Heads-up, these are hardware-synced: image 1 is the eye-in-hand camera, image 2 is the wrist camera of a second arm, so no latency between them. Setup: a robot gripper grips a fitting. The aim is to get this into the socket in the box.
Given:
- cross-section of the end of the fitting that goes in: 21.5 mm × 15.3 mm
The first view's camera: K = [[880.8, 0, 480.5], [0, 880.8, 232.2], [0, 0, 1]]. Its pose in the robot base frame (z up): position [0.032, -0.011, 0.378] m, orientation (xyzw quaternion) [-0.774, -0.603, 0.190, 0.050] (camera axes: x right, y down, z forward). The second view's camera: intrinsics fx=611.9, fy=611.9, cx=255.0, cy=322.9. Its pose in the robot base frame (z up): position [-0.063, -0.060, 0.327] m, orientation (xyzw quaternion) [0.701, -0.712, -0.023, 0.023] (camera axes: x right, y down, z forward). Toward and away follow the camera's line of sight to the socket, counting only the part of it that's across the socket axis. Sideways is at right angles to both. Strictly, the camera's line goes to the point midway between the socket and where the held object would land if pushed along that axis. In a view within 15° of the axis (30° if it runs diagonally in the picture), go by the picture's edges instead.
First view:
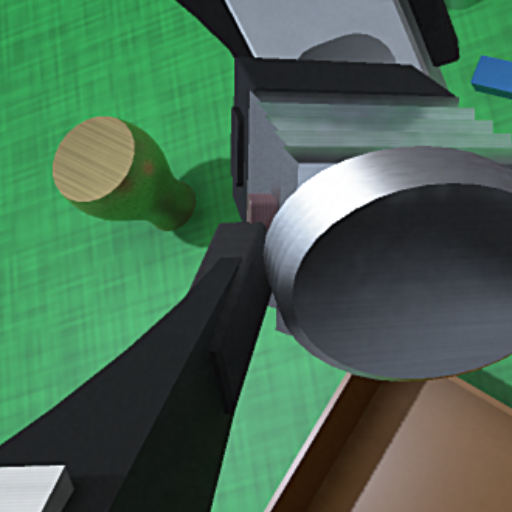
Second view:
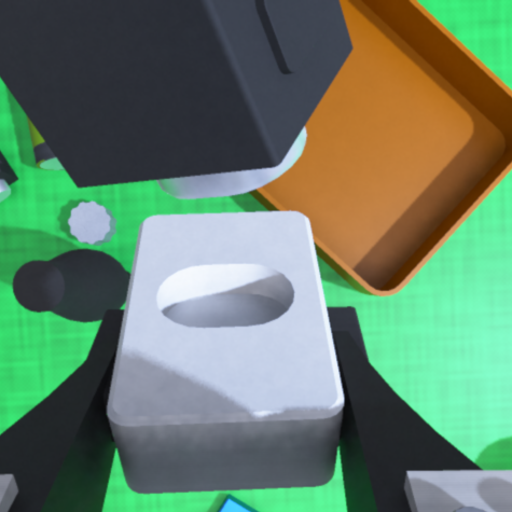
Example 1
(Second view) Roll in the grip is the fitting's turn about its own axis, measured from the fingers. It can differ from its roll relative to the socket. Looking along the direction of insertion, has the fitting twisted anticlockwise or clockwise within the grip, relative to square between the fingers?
clockwise
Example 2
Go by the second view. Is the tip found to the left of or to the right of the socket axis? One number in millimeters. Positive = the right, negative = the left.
2
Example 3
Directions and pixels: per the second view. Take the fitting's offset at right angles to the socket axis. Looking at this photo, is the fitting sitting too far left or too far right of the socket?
It's sitting too far right.
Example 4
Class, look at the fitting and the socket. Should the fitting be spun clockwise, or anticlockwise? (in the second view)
anticlockwise
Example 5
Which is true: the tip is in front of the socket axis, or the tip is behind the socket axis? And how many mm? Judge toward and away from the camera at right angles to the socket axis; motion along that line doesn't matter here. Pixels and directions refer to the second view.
in front, 1 mm
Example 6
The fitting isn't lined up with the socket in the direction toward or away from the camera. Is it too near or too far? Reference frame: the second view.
Too near
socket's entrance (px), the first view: (345, 75)
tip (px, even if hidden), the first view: (316, 121)
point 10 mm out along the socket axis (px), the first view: (338, 95)
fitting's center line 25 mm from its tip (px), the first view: (349, 163)
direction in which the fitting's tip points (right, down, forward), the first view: [-0.36, -0.37, 0.86]
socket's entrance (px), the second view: (225, 293)
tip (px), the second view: (232, 162)
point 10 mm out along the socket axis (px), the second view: (222, 241)
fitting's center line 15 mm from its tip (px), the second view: (179, 53)
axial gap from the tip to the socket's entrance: 23 mm
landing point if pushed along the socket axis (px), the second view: (238, 299)
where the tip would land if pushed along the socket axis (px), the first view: (333, 72)
